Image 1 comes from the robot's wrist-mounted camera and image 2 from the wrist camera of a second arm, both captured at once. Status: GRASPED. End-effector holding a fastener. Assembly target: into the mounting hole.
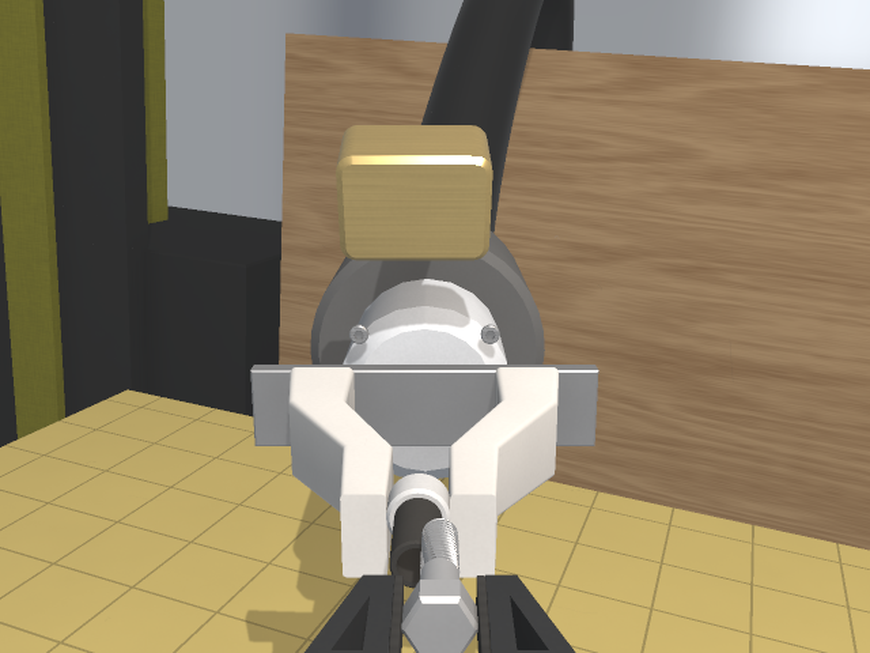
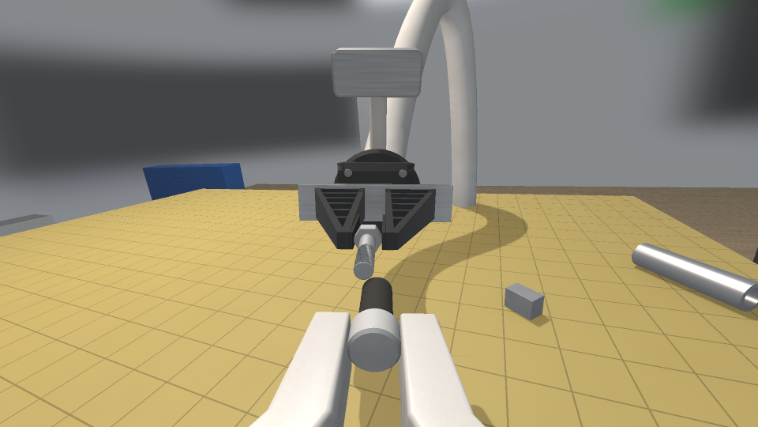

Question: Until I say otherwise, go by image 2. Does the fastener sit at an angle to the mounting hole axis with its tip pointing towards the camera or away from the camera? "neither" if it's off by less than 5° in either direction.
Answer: neither
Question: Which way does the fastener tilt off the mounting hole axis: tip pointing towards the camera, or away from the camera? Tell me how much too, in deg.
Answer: 0°
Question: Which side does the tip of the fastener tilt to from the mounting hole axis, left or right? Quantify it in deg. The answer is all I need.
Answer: 0°
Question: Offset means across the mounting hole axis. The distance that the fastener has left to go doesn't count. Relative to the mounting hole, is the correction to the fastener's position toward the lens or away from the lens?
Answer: Away from the lens
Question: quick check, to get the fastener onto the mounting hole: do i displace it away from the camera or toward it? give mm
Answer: away from the camera, 5.5 mm
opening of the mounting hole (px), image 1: [415, 565]
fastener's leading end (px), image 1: [439, 534]
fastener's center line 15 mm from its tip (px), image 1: [439, 583]
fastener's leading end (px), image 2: [363, 271]
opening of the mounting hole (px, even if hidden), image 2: [377, 289]
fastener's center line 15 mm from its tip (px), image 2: [366, 249]
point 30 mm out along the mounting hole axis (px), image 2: [379, 246]
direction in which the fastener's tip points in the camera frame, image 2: [-0.02, 0.31, -0.95]
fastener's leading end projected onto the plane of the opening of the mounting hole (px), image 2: [363, 271]
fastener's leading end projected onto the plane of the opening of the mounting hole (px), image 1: [439, 533]
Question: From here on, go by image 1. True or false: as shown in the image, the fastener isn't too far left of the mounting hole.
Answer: True
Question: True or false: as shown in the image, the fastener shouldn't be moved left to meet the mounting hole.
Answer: False
